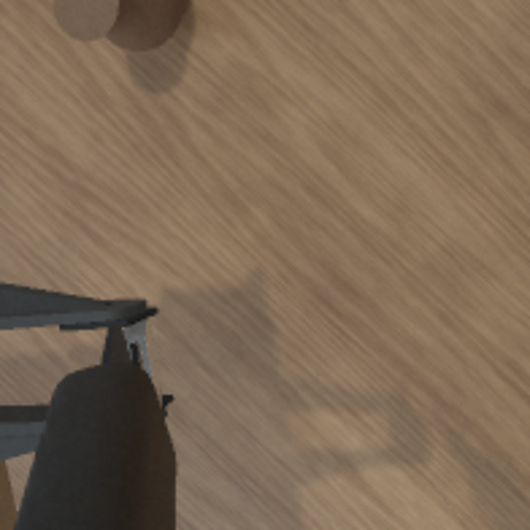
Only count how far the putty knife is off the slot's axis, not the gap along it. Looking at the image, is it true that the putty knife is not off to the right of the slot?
Yes

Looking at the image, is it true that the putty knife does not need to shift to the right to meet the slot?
No

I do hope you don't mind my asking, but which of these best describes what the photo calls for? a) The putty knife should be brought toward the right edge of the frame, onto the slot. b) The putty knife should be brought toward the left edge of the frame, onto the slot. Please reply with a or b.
a

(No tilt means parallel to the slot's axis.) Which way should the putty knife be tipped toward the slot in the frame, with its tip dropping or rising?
dropping

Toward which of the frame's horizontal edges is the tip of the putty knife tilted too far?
Toward the top edge

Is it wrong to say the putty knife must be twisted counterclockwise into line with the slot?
Yes

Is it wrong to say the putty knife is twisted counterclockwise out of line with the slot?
No

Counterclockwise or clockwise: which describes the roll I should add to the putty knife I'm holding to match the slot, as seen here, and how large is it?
Clockwise, 6°.

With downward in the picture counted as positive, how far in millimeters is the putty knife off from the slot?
-11.4 mm

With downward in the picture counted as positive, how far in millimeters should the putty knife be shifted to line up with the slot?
+11.4 mm

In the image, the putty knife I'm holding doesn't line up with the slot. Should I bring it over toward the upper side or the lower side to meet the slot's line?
lower
